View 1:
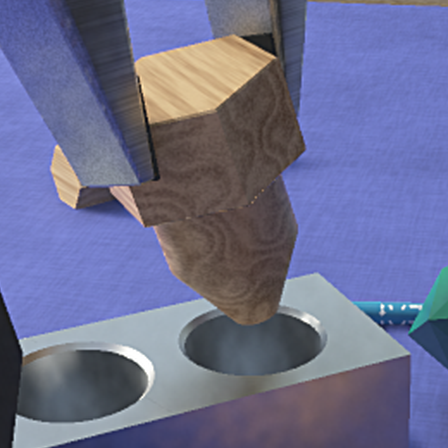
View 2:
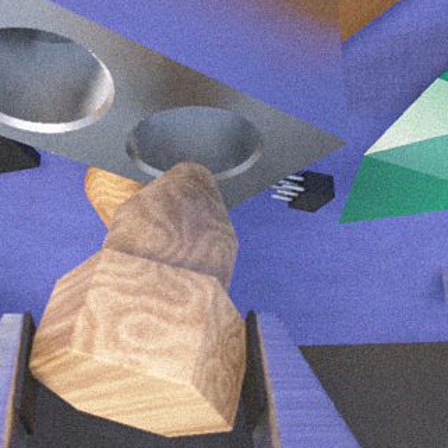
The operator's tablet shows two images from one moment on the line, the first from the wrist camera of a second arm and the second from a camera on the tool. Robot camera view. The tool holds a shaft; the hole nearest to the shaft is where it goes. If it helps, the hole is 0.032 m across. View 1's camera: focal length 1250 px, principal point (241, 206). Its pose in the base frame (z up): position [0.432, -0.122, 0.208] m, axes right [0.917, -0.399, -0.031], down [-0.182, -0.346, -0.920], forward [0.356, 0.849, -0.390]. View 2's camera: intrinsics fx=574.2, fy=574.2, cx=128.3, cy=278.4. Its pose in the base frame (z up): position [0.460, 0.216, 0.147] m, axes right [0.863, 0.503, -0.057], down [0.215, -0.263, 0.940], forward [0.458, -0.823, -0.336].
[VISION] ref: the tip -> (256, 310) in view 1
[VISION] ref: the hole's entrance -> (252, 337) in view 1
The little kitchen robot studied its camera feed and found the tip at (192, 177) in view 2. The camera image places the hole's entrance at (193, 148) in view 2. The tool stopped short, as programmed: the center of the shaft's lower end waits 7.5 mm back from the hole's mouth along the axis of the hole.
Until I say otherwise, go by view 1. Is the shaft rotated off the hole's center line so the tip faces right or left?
Right
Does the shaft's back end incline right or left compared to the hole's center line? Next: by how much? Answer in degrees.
Left, 15°
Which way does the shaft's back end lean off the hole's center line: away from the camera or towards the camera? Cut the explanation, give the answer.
Towards
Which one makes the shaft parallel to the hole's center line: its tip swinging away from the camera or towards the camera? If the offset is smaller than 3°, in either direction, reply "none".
Towards
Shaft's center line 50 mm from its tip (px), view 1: (189, 120)
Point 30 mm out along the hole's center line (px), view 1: (249, 219)
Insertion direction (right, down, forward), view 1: [0.03, 0.92, 0.39]
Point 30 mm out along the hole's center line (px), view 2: (191, 258)
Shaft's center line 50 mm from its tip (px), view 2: (137, 357)
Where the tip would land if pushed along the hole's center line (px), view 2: (192, 151)
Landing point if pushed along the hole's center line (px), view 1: (256, 339)
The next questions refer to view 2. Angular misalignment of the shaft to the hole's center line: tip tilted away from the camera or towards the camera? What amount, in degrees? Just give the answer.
Away, 10°
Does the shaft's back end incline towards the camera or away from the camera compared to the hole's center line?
Towards
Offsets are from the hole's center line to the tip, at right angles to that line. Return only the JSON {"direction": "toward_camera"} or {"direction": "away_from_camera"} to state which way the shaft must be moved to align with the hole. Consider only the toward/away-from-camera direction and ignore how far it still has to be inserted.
{"direction": "toward_camera"}
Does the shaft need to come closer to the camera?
Yes.
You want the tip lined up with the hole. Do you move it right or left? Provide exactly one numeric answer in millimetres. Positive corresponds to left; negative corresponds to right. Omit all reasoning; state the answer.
-0.2
